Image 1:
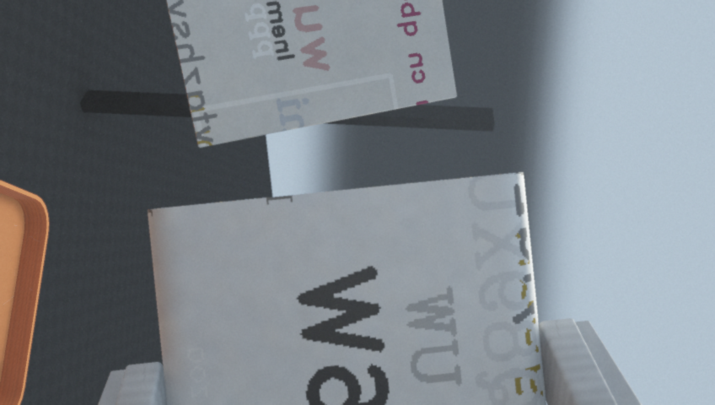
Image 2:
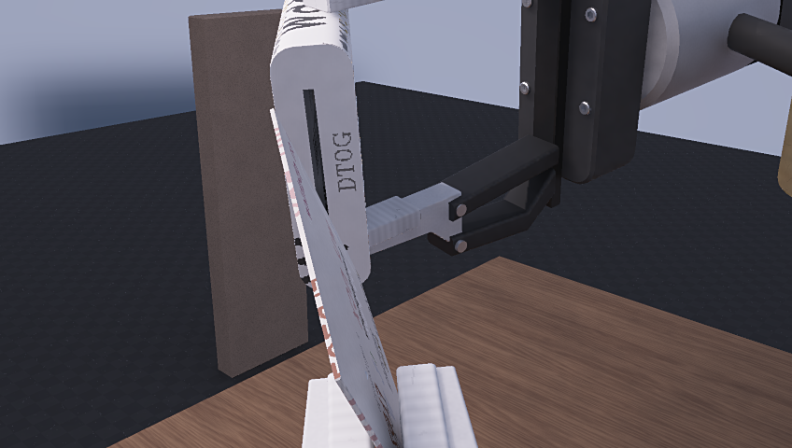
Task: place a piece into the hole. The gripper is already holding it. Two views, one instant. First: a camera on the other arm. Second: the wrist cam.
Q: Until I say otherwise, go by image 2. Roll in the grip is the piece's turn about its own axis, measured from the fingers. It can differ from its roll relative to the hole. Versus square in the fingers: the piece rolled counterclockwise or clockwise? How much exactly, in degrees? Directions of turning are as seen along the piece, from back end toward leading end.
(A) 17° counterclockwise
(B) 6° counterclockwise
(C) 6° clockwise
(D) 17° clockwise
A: A

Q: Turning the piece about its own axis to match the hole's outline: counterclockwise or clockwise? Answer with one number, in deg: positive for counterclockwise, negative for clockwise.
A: -17

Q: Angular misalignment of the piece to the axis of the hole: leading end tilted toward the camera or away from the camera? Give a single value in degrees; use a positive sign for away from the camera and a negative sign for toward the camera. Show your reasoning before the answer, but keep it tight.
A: Leading end at (318, 199)
50 mm back along its center line: (357, 332)
If it were straight, that would be at (314, 321)
The difference has a component of 13.2 px away from the camera
At about 4.2 px/mm, that's 13.2 / 4.2 = 3.1 mm
Its back end leans asin(3.1 / 50) = 4° that way, so its leading end points toward the camera
Final answer: -4

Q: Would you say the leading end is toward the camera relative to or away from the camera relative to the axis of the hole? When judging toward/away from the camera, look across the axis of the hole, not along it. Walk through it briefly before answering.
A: Image 2: leading end at (318, 199), hole at (320, 189)
Image 1: leading end at (335, 120), hole at (319, 193)
Let g be the gap along the axis, d the offset away from image 2's camera, and s the offset to the right in image 2
s ≈ -0.6 mm
In image 2 it looks 2.4 mm out along the axis: 0.45 g + 0.89 d = 2.4
In image 1 it looks 13.9 mm out along the axis: 1.0 g + 0.02 s = 13.9
Solving: g = 13.9 mm, d = -4.3 mm
Final answer: toward

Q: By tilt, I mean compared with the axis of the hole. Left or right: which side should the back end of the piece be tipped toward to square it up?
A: Left

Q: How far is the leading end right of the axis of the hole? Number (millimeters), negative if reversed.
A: -0.6

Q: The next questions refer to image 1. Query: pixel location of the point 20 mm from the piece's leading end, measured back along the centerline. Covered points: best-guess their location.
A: (316, 17)

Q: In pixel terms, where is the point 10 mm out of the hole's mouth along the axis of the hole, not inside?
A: (314, 142)

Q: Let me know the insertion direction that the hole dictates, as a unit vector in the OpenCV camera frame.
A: [0.10, 1.00, 0.00]

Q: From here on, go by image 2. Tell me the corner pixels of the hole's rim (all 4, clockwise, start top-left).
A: (302, 89), (313, 88), (336, 276), (326, 277)

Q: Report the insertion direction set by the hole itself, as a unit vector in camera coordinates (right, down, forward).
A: [-0.08, -0.49, 0.87]

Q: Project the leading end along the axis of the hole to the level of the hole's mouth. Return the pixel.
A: (318, 174)

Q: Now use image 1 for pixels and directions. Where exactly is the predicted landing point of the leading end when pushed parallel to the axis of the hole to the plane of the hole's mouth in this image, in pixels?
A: (342, 191)
